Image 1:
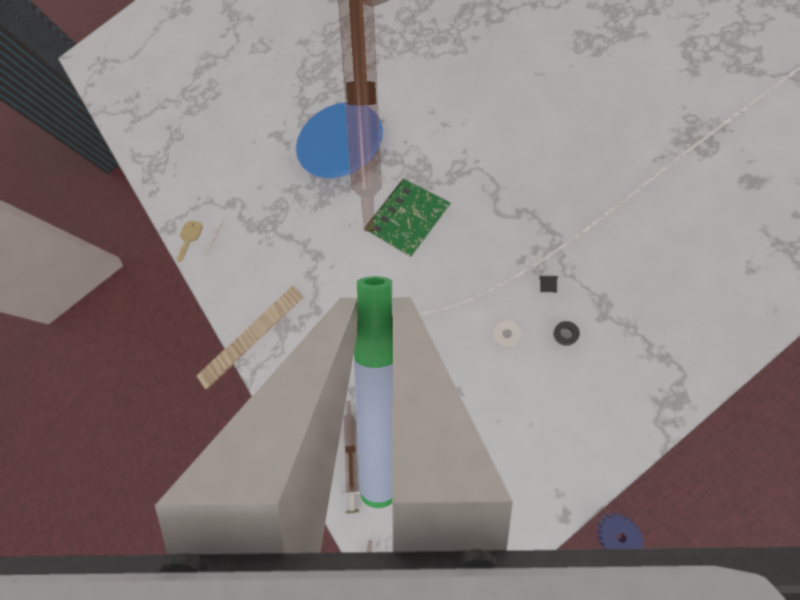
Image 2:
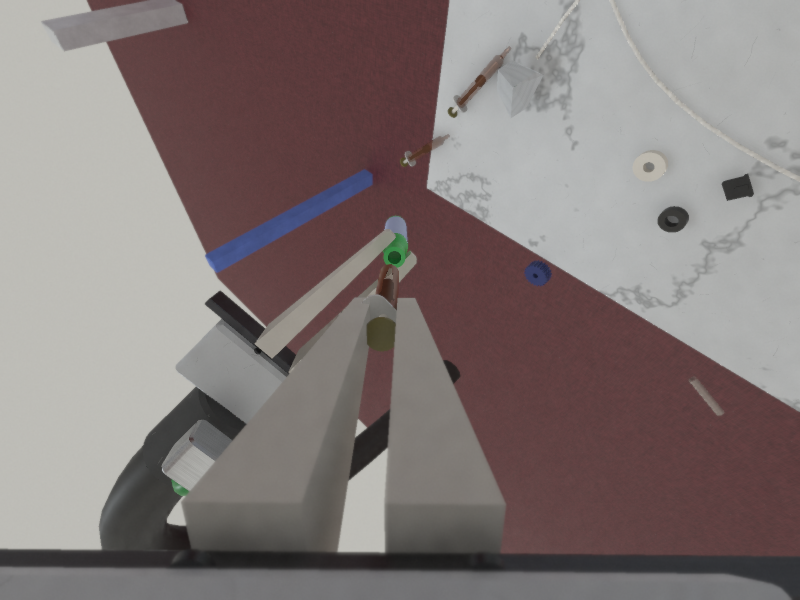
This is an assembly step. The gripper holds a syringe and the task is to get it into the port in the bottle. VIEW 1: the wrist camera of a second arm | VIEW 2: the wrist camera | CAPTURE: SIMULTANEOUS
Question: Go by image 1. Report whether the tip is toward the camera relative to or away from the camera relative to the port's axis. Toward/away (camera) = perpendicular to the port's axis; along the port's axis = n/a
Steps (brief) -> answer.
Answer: Image 1: tip at [369, 230], port at [374, 281]
Image 2: tip at [390, 266], port at [394, 257]
Let g be the gap along the axis, d the offset away from image 1's camera, and s the offset to the right in image 1
s ≈ -1.4 mm
In image 1 it looks 18.3 mm out along the axis: 0.95 g + 0.32 d = 18.3
In image 2 it looks 5.4 mm out along the axis: 0.26 g - 0.73 d + 0.63 s = 5.4
Solving: g = 19.8 mm, d = -1.6 mm
So: toward
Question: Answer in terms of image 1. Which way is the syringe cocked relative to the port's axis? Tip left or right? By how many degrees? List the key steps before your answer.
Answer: Tip at [369, 230]
50 mm back along its center line: [360, 72]
If it were straight, that would be at [365, 71]
The difference has a component of 5.1 px left
At about 3.21 px/mm, that's 5.1 / 3.21 = 1.6 mm
Its tail end leans asin(1.6 / 50) = 2° that way, so its tip points right
So: right, 2°
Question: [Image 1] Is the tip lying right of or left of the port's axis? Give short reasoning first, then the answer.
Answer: Tip at [369, 230], port at [374, 281]
Gap along the axis ≈ 19.9 mm
Pushed straight in, it lands at [370, 283]
Its miss has a component of 3.8 px left
Scale that way ≈ 2.64 px/mm
Offset = 3.8 / 2.64 = 1.4 mm
So: left
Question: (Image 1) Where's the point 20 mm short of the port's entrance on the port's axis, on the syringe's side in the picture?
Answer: [373, 229]
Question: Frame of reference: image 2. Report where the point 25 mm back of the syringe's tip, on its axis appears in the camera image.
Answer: [388, 278]
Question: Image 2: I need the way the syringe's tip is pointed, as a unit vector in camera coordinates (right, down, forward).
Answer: [0.01, -0.33, 0.95]
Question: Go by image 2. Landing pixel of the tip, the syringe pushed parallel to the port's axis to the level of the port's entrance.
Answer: [391, 257]
